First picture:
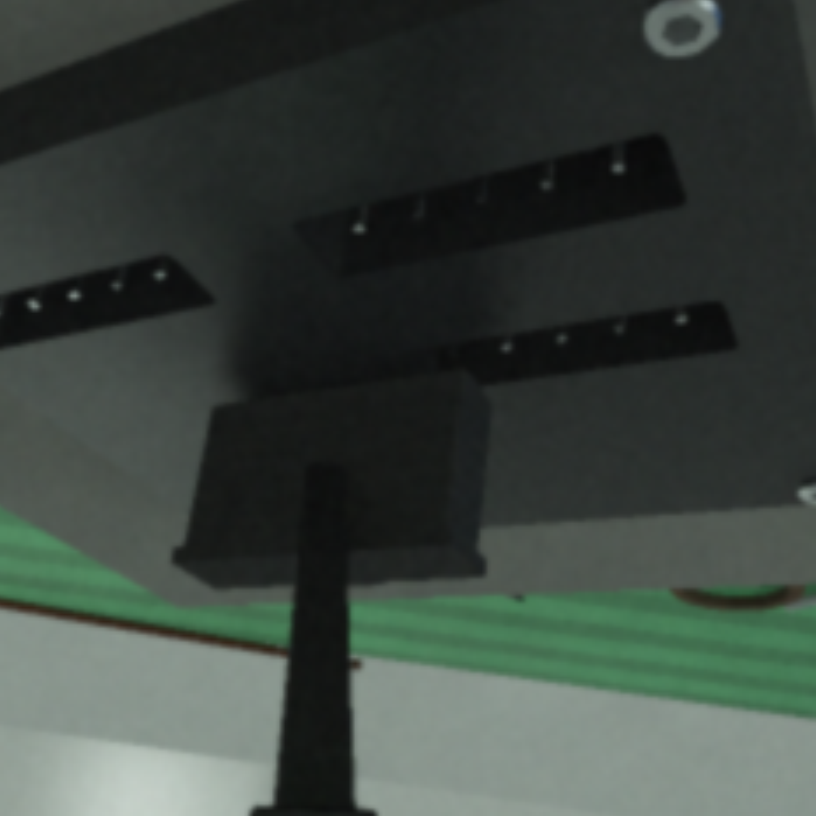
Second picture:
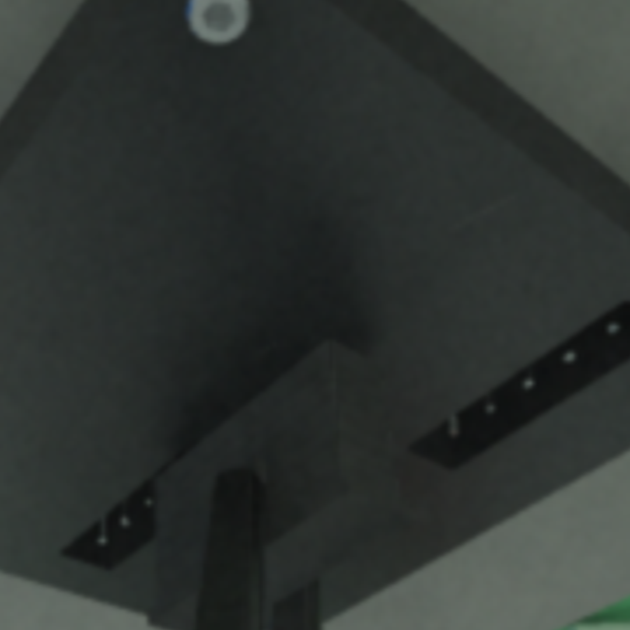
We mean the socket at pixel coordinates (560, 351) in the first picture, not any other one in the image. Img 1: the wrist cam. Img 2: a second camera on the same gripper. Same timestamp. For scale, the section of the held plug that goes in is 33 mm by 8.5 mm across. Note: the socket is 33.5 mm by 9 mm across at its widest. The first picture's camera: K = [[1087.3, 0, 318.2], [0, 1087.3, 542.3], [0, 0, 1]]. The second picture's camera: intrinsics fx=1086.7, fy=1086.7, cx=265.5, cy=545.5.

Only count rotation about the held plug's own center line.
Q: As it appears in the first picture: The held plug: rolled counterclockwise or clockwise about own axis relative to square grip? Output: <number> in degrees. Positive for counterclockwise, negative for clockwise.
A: 29.2
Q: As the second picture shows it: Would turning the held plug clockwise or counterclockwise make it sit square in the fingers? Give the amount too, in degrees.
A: clockwise, 29.2°
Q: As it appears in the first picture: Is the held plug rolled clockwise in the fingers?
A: no
